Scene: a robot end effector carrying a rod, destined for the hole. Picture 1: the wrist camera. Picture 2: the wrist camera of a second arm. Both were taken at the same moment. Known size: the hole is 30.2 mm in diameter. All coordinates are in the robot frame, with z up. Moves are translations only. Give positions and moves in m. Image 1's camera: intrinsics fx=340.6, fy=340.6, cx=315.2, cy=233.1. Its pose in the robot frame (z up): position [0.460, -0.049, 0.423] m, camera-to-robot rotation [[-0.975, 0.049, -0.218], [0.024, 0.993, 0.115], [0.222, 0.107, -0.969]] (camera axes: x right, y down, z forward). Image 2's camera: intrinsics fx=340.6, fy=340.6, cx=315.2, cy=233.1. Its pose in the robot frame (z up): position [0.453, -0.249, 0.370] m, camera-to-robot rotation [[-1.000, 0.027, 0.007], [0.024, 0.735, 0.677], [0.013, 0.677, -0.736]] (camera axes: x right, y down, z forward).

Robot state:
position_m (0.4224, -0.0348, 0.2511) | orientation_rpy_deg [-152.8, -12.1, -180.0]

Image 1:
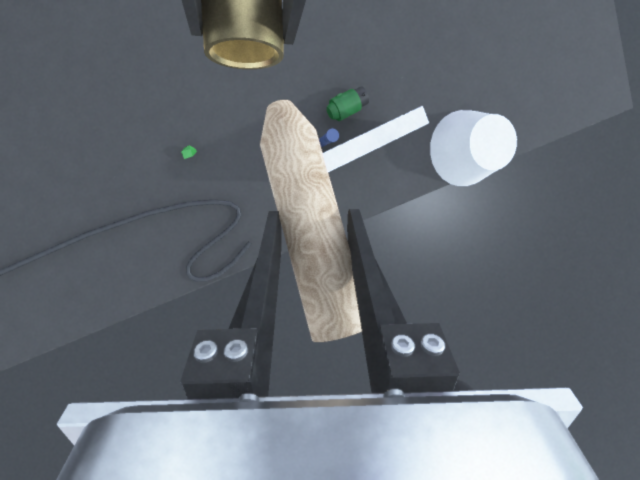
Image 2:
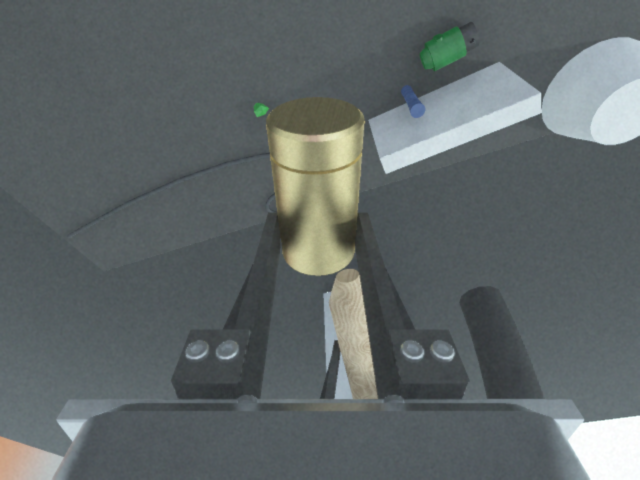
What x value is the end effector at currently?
0.4224 m
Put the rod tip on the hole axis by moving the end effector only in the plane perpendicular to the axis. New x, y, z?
(0.4390, -0.0348, 0.2517)
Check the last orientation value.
[-152.8, -12.1, -180.0]
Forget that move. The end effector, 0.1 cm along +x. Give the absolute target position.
(0.4234, -0.0348, 0.2511)
